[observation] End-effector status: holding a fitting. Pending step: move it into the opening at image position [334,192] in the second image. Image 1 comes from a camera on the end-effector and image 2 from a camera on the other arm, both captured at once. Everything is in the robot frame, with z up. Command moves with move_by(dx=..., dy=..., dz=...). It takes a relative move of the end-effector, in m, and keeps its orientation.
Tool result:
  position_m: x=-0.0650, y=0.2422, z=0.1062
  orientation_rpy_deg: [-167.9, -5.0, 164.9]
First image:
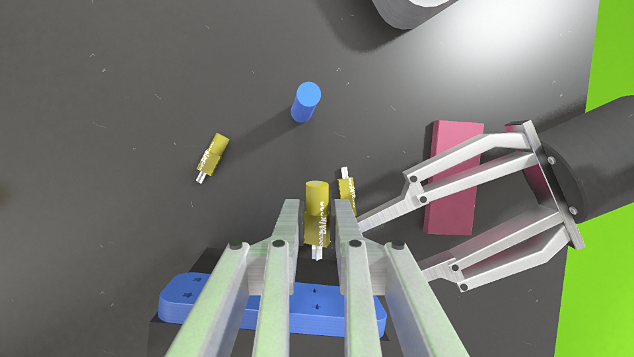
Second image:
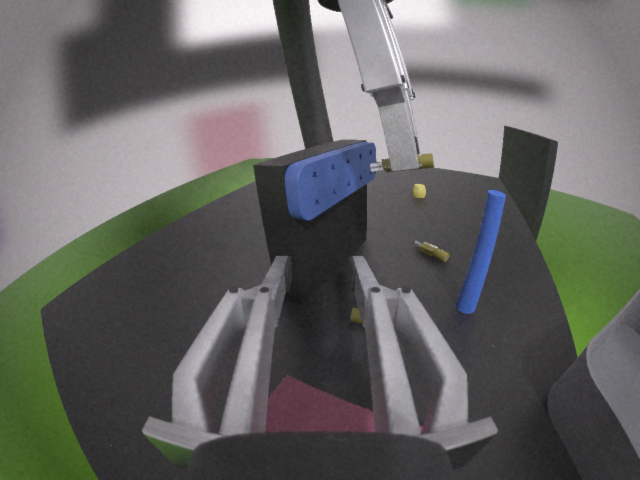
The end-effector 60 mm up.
move_by(dx=0.0000, dy=0.0000, dz=0.0600)
